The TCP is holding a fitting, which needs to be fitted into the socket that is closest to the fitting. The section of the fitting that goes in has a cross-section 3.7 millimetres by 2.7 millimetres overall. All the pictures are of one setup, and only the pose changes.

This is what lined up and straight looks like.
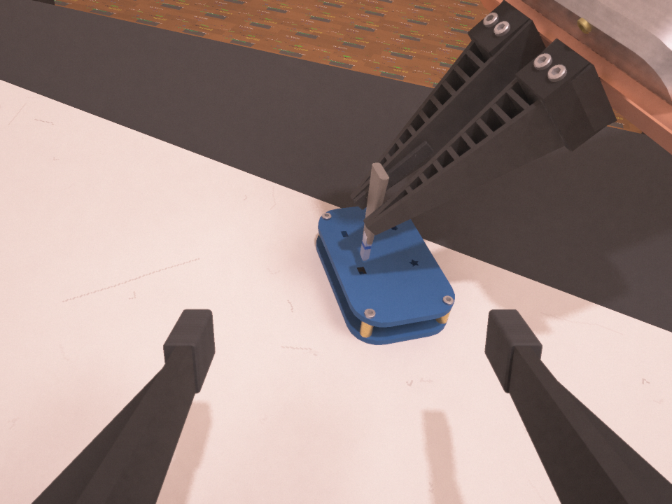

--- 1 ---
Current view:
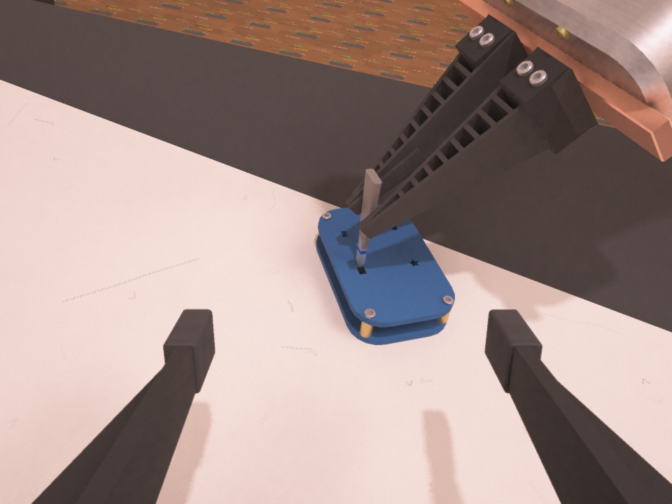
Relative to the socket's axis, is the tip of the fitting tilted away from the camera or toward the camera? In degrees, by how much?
3 degrees toward
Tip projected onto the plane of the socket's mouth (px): (359, 264)

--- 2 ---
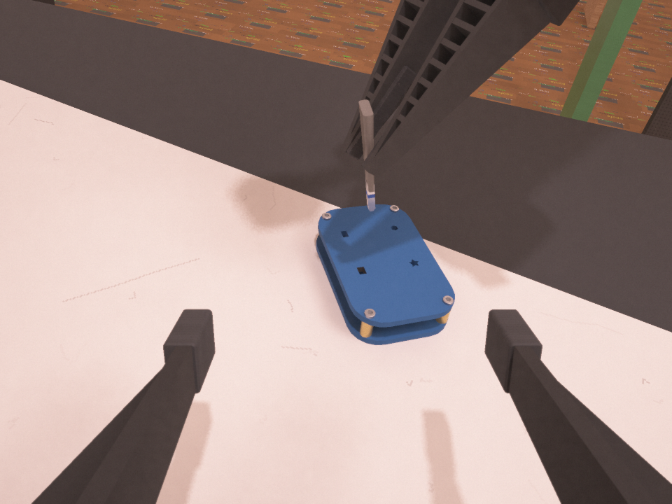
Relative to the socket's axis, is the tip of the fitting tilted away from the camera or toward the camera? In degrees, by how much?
3 degrees away
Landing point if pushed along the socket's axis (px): (360, 268)

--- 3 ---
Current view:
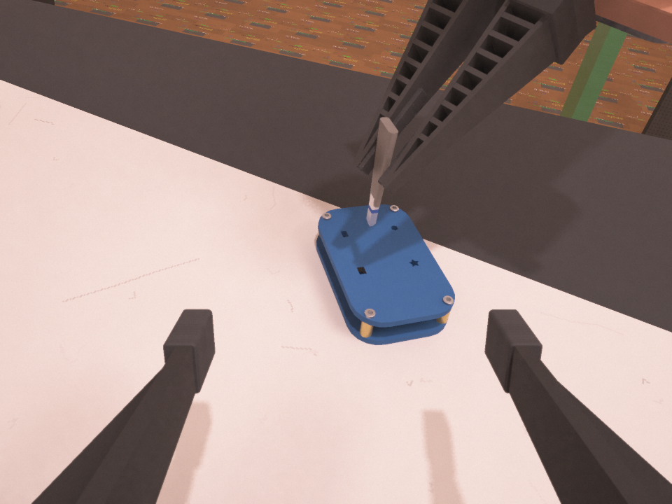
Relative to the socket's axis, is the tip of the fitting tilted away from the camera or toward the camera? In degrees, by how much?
0 degrees
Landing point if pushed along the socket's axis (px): (361, 270)

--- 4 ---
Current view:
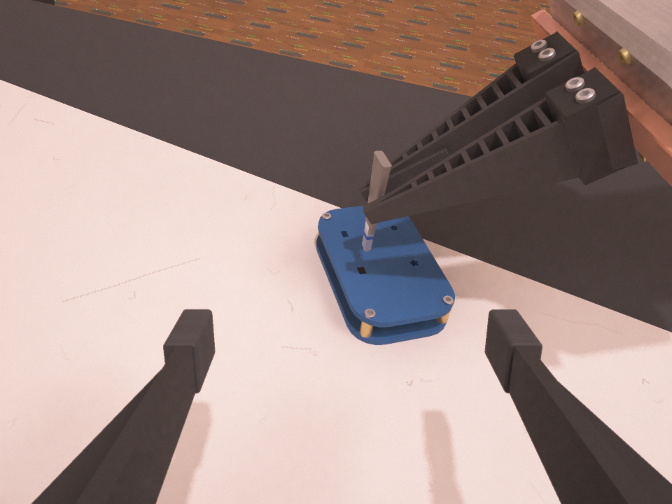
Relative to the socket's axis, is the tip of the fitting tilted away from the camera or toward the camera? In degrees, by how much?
0 degrees
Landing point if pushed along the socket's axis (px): (361, 270)

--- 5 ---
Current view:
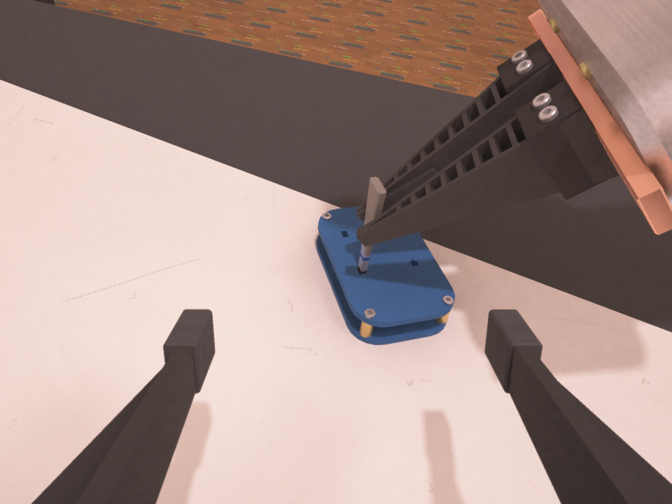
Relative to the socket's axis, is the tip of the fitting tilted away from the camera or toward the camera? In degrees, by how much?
0 degrees
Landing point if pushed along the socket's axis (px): (362, 270)

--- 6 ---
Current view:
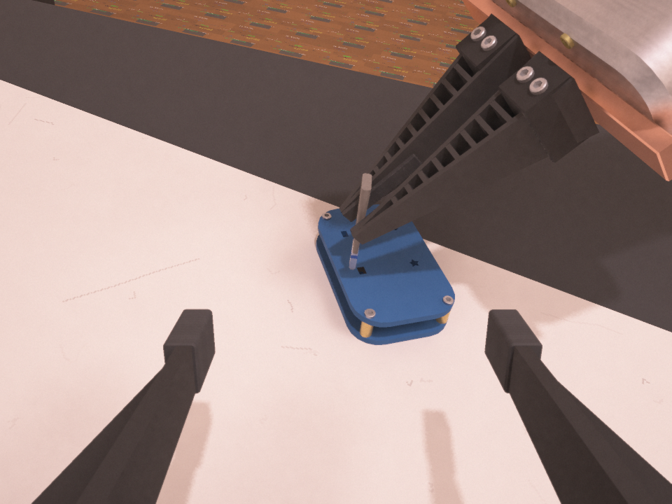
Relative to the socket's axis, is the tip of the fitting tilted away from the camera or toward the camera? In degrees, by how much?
0 degrees
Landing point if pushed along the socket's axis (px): (351, 272)

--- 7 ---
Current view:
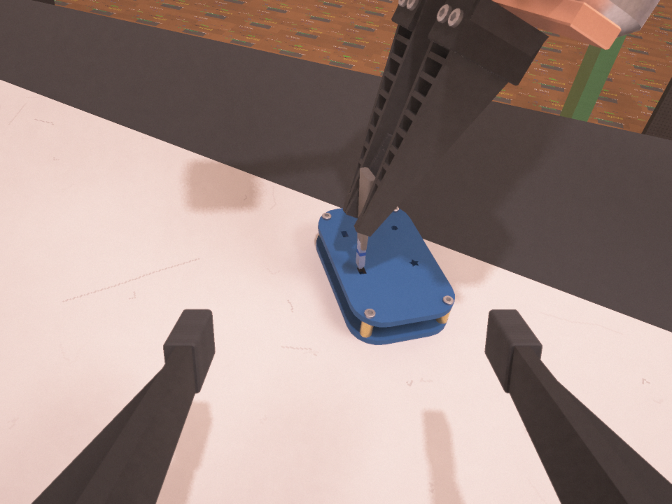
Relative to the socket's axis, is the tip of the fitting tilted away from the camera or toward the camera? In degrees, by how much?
6 degrees toward
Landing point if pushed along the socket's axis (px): (359, 270)
